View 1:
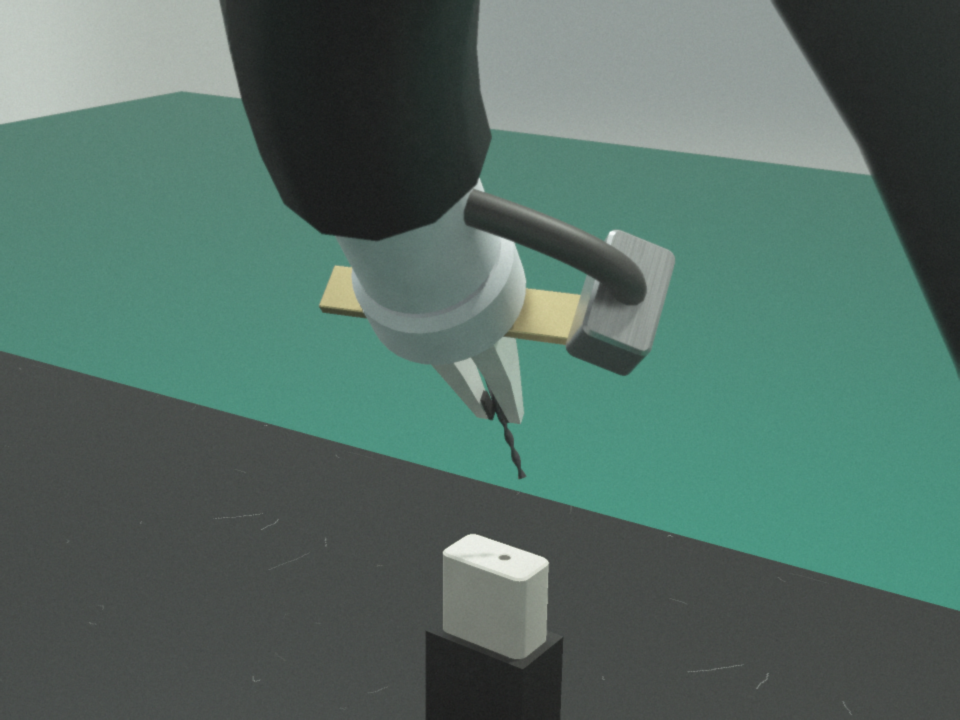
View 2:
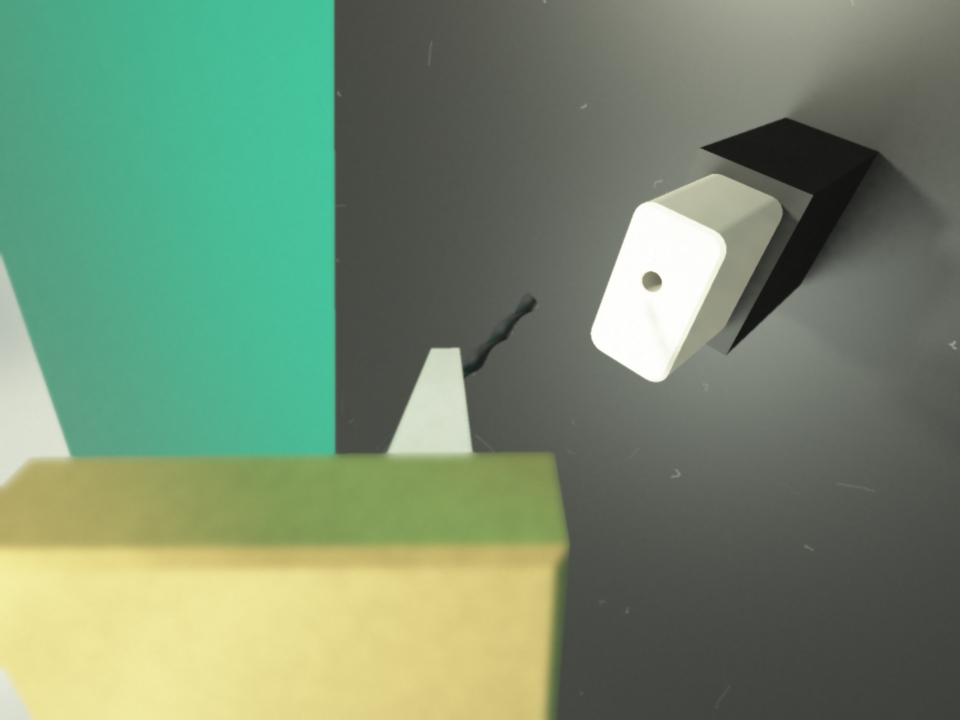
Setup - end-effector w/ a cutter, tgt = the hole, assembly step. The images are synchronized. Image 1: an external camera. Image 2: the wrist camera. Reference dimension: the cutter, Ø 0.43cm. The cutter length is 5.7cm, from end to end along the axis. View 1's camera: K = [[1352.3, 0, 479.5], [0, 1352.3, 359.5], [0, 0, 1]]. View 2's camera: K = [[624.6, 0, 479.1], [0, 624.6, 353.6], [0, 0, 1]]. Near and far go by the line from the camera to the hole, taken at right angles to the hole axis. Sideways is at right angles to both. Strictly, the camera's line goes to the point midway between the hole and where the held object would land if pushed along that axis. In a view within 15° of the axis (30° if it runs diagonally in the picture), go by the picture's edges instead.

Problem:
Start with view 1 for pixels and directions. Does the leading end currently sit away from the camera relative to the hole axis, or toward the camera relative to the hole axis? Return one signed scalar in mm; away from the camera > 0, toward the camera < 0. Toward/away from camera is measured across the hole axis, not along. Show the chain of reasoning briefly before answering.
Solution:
View 1: leading end at (522, 478), hole at (504, 557)
View 2: leading end at (532, 299), hole at (651, 282)
Let g be the gap along the axis, d the offset away from view 1's camera, and s the offset to the right in view 1
s ≈ 7.9 mm
In view 1 it looks 38.1 mm out along the axis: 0.88 g + 0.47 d = 38.1
In view 2 it looks 25.4 mm out along the axis: 0.53 g + 0.77 d - 0.35 s = 25.4
Solving: g = 37.6 mm, d = 10.7 mm
Final answer: 10.7

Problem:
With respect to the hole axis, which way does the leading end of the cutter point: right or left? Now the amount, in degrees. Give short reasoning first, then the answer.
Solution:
Leading end at (522, 478)
30 mm back along its center line: (503, 421)
If it were straight, that would be at (523, 420)
The difference has a component of 20.4 px left
At about 2.09 px/mm, that's 20.4 / 2.09 = 9.8 mm
Its rear end leans asin(9.8 / 30) = 19° that way, so its leading end points right
Final answer: Right, 19°

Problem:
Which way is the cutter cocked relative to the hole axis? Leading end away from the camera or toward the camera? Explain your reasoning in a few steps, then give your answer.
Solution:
If it were straight, the cutter would be seen about 65° from end-on
It's seen about 73° from end-on
Its rear end leans 73 - 65 = 8° away from the camera, so its leading end points toward the camera
Final answer: Toward
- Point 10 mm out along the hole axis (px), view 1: (504, 538)
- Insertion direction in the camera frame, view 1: [-0.01, 0.94, 0.34]
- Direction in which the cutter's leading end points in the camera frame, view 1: [0.31, 0.93, 0.21]
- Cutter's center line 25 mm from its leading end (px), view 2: (469, 367)
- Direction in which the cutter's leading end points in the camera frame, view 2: [0.61, -0.65, 0.46]
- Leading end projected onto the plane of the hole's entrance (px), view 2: (611, 258)
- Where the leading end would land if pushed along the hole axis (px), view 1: (520, 547)
